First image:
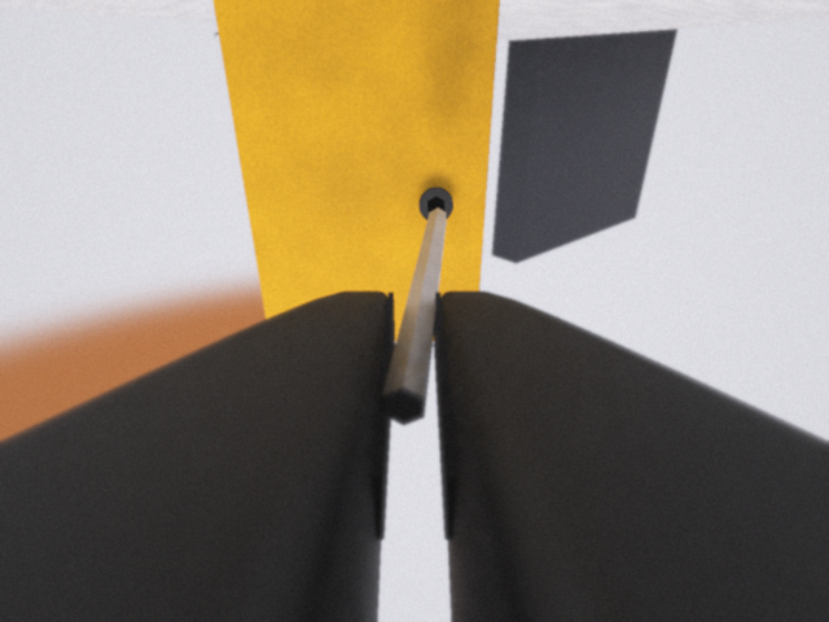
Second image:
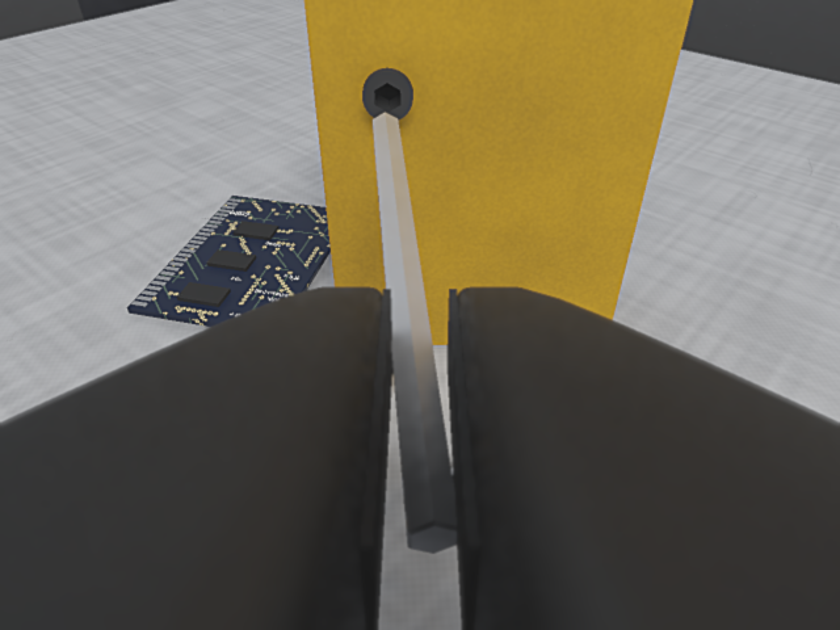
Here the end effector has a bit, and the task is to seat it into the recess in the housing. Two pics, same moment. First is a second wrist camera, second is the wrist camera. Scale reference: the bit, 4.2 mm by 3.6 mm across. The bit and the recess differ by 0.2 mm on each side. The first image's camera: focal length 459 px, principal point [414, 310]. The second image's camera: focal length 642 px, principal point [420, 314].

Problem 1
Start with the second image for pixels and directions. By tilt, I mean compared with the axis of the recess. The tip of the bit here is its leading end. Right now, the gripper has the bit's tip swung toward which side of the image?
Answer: Left
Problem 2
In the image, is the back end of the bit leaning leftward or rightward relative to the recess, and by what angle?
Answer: Rightward, 5°
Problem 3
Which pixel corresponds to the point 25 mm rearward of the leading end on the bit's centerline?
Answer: [396, 217]
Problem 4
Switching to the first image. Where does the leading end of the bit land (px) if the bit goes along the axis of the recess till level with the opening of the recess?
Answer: [435, 205]
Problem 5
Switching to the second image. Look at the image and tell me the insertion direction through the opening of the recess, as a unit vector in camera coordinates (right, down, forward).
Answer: [0.00, -0.64, 0.77]
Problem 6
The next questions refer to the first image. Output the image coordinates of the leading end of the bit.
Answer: [437, 217]
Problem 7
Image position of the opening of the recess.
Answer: [436, 206]
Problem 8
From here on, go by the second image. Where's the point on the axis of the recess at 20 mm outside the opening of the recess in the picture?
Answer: [381, 154]
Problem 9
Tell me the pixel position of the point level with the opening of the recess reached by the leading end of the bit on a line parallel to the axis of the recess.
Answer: [388, 98]
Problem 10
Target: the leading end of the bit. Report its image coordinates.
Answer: [385, 125]
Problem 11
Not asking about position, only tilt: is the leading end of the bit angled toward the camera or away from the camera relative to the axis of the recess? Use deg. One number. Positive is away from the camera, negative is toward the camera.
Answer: -1
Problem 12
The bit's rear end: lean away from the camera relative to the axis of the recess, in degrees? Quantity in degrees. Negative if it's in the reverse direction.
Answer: +1
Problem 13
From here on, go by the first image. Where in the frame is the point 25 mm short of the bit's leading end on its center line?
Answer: [431, 254]
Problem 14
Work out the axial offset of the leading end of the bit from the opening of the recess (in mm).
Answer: 10.2
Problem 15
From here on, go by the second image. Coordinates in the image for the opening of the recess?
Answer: [387, 97]
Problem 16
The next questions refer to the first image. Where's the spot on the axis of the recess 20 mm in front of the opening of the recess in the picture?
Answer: [440, 231]
